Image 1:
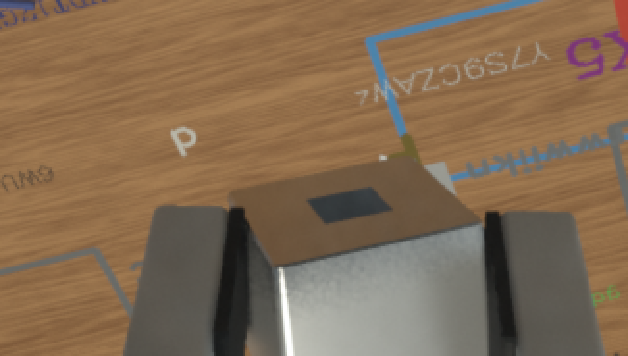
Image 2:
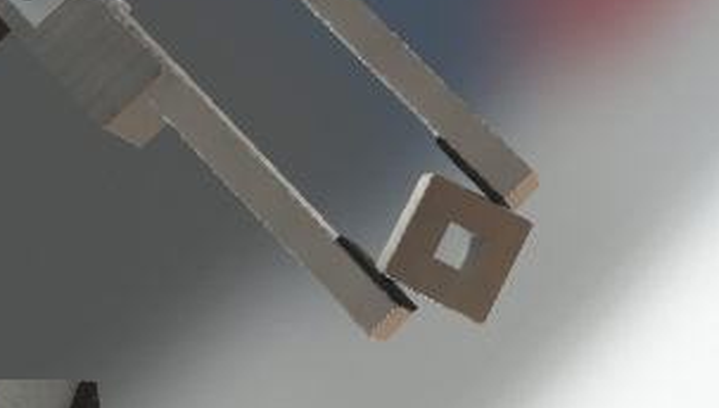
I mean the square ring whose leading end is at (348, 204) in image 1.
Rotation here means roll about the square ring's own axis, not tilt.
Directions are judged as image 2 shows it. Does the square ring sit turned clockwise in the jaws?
no
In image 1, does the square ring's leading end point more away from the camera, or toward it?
toward
